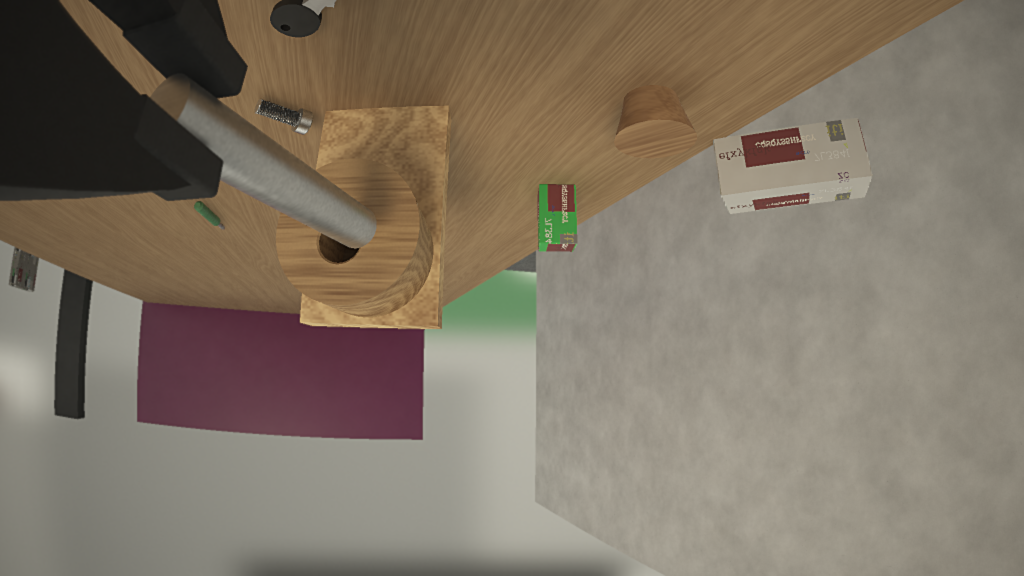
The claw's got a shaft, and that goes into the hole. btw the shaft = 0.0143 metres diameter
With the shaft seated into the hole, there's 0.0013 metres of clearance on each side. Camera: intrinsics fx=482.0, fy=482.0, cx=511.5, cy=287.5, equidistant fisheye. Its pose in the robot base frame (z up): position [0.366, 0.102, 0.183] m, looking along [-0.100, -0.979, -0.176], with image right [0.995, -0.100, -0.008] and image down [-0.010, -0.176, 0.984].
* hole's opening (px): (339, 239)
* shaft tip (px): (357, 227)
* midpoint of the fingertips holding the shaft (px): (206, 130)
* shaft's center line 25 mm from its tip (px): (319, 204)
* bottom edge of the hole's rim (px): (337, 262)
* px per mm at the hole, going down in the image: 2.6
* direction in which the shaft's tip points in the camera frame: [0.16, 0.16, 0.97]
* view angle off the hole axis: 25 degrees
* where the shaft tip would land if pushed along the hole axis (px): (369, 239)
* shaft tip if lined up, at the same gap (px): (325, 227)

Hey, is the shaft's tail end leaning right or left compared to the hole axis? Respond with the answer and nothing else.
left

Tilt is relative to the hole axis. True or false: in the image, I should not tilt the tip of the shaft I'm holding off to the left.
False

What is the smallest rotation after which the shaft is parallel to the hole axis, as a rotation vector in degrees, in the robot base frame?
[-1, 0, -10]

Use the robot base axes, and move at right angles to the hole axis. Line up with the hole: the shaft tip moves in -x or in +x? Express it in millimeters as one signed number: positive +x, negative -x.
-11.5

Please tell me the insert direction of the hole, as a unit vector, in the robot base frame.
[-0.12, -0.99, 0.00]

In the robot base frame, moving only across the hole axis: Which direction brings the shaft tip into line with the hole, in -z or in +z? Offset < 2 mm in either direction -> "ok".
ok

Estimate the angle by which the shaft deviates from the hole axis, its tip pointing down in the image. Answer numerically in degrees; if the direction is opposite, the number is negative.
-1
